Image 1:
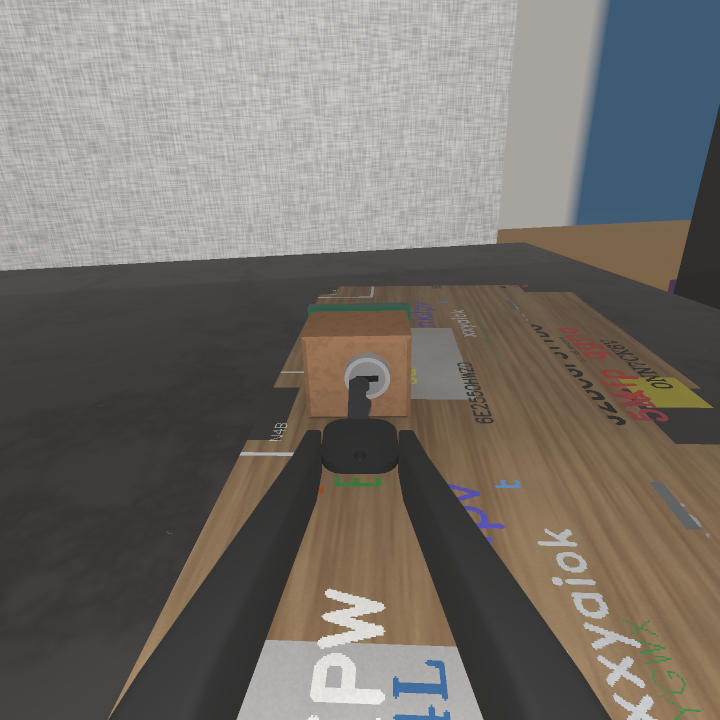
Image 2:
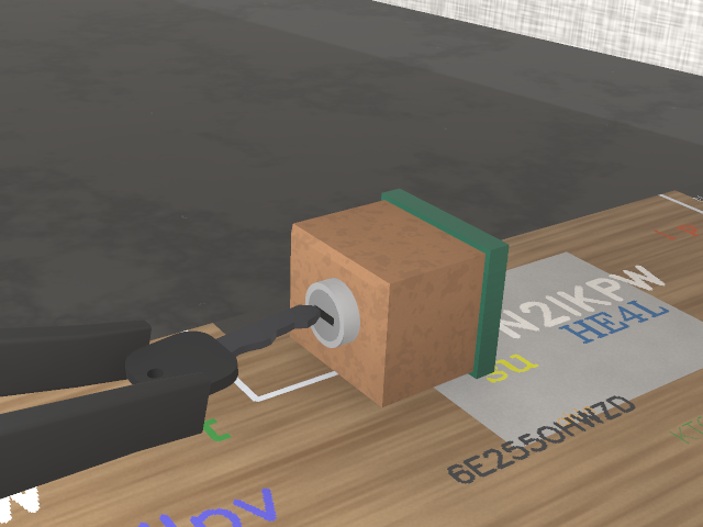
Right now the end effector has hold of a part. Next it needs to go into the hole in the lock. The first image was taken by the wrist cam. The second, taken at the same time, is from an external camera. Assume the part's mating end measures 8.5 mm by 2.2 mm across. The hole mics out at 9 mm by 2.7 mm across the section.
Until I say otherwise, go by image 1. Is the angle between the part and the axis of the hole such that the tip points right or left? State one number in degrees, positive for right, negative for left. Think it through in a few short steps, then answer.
Tip at (359, 378)
50 mm back along its center line: (359, 461)
If it were straight, that would be at (355, 451)
The difference has a component of 5.2 px right
At about 3.33 px/mm, that's 5.2 / 3.33 = 1.6 mm
Its tail end leans asin(1.6 / 50) = 2° that way, so its tip points left
Answer: -2
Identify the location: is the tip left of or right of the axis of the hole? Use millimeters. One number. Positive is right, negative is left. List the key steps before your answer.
Tip at (359, 378), hole at (367, 378)
Gap along the axis ≈ 0.3 mm
Pushed straight in, it lands at (360, 378)
Its miss has a component of 7.2 px left
Scale that way ≈ 2.52 px/mm
Offset = 7.2 / 2.52 = 2.9 mm
Answer: -2.9
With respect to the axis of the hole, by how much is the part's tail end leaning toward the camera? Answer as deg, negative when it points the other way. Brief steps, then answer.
If it were straight, the part would be seen about 26° from end-on
It's seen about 30° from end-on
Its tail end leans 30 - 26 = 4° away from the camera, so its tip points toward the camera
Answer: -4
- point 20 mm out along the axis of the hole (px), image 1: (366, 403)
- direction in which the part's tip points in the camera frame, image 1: [0.00, -0.47, 0.88]
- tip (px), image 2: (317, 311)
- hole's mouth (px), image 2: (324, 315)
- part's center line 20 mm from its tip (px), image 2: (255, 337)
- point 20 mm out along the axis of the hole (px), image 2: (260, 336)
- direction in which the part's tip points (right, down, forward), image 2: [0.79, -0.31, 0.53]
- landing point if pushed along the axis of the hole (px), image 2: (318, 310)
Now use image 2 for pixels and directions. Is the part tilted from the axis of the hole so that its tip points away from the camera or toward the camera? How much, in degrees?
1 degree toward
